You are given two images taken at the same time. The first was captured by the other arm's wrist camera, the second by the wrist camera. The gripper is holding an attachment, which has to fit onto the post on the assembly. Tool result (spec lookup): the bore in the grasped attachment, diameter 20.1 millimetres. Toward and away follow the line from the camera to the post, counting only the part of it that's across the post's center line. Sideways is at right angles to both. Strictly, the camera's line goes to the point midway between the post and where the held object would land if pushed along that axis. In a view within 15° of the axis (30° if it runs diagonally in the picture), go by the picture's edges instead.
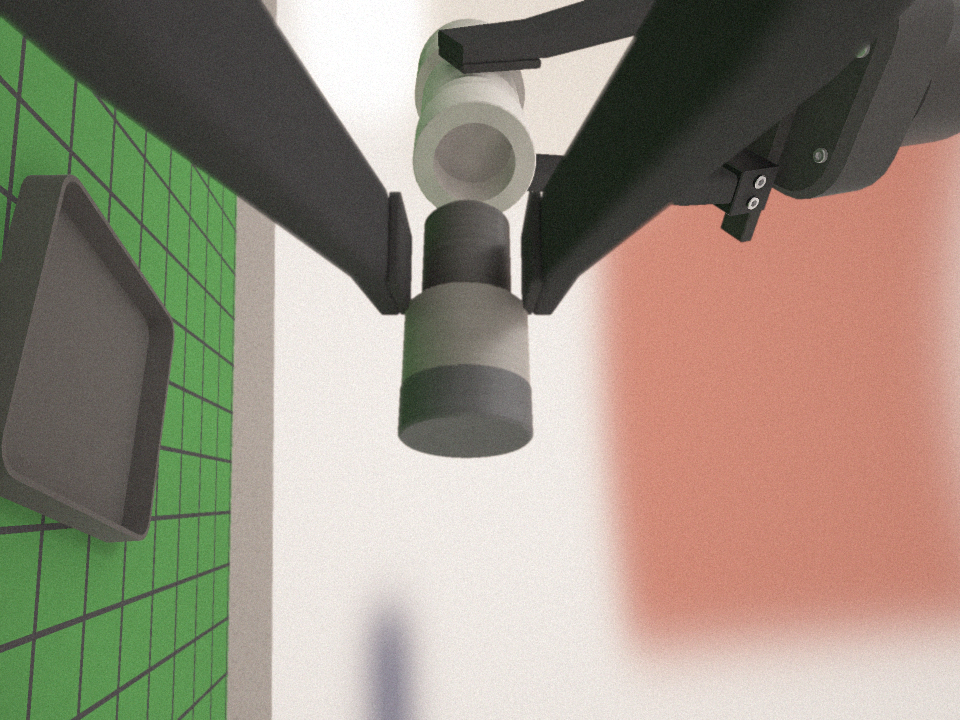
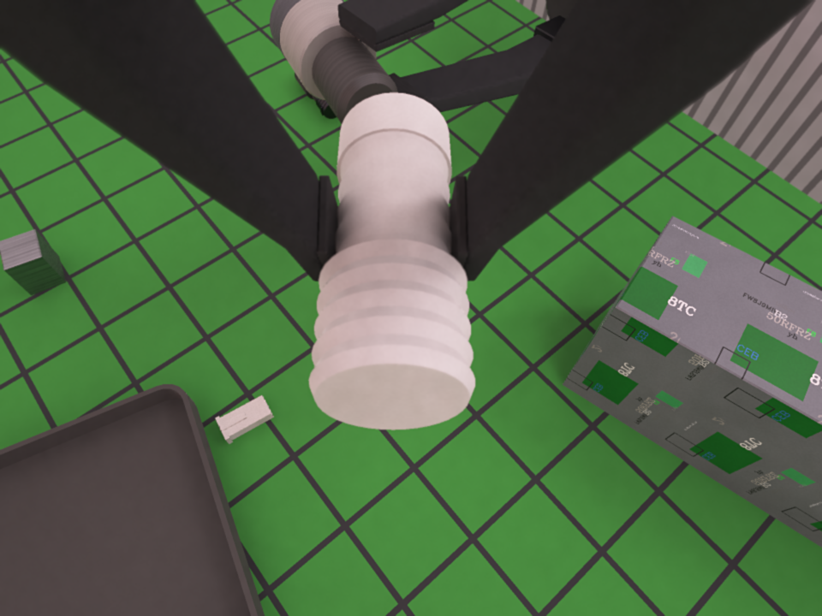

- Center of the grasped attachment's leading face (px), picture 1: (474, 164)
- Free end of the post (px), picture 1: (467, 221)
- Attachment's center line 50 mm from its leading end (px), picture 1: (469, 98)
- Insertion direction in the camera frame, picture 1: [0.00, 0.90, -0.43]
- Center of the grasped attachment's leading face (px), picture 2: (394, 139)
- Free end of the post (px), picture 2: (370, 107)
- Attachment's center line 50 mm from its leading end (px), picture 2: (393, 284)
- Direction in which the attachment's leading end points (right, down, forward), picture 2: [-0.01, -0.83, 0.56]
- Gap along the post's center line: 17.7 mm
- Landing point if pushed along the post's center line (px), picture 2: (368, 103)
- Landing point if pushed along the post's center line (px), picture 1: (474, 223)
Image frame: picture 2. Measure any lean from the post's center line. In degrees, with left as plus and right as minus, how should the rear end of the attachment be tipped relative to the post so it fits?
-23°
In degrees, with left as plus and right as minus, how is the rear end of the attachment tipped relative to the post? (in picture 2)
+23°
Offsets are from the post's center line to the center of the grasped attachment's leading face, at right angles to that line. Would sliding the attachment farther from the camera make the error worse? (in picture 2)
No
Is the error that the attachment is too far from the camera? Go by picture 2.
No
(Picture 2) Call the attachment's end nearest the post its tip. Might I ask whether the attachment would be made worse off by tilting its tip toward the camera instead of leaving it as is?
No
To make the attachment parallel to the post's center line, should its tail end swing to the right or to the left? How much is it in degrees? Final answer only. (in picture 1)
Right, 1°
